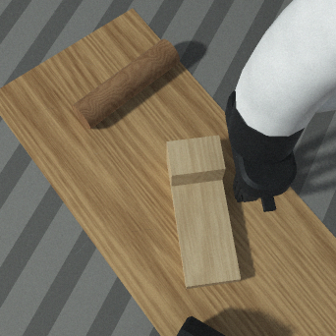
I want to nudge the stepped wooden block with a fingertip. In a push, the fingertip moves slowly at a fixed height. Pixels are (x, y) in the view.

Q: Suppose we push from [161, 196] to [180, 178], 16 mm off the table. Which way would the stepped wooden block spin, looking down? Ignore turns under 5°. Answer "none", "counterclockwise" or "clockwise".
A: clockwise
